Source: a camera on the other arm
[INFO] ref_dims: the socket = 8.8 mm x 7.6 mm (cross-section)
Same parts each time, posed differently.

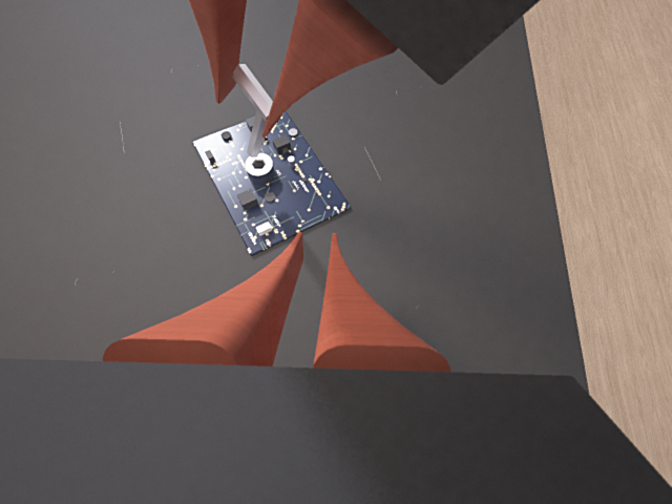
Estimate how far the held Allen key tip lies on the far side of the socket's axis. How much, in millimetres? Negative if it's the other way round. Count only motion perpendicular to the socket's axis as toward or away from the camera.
-3
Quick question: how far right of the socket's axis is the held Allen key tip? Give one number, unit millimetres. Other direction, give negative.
-1
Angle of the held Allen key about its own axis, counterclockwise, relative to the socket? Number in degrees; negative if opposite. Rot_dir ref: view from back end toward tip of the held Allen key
13
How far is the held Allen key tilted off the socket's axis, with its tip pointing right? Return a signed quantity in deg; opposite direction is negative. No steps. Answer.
-11
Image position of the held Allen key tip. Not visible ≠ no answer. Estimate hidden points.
[253, 152]

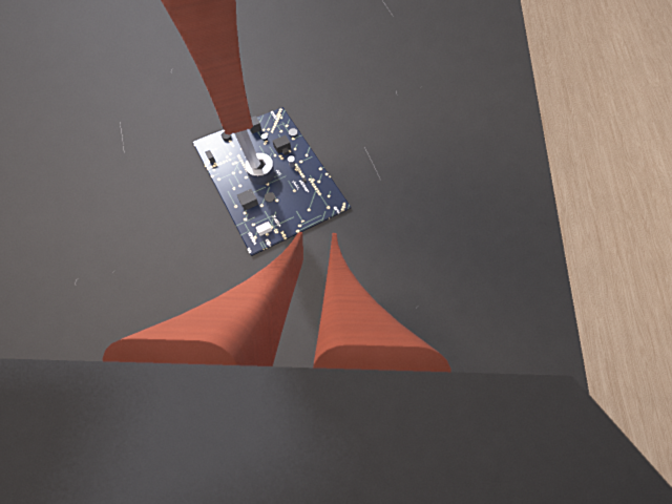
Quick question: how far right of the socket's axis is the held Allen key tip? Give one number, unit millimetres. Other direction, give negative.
-3
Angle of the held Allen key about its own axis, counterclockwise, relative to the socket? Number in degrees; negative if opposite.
-3
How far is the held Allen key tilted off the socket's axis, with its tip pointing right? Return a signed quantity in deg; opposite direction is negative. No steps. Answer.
4
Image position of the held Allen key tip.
[254, 163]

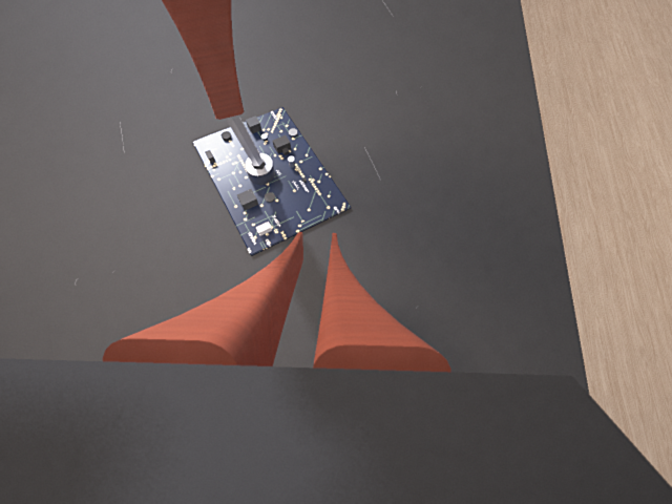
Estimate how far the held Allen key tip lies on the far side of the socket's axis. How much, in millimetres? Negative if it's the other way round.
0
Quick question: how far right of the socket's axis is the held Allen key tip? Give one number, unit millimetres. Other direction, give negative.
0
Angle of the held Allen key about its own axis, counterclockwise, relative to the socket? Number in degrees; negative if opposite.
-8
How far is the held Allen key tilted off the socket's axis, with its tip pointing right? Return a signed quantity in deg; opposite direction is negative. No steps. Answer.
10
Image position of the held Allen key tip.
[257, 161]

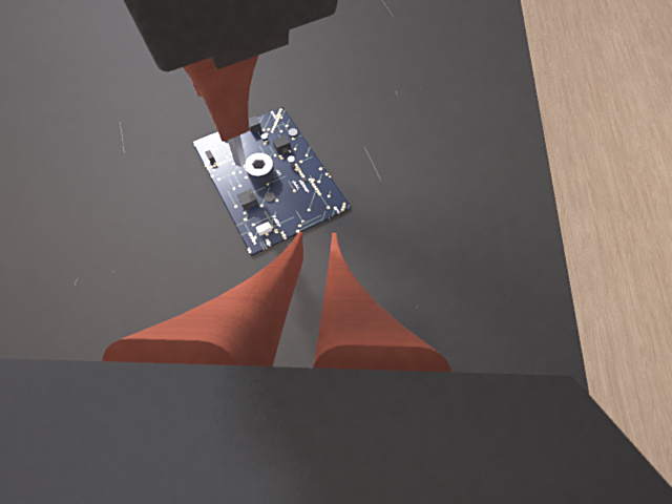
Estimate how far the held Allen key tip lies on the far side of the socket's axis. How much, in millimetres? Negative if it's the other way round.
-2
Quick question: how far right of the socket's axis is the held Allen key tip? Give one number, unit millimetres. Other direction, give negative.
-11
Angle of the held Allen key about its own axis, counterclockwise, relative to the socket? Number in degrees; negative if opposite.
-15
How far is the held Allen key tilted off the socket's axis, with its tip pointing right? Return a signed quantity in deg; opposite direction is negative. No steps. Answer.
-2
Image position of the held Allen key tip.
[240, 161]
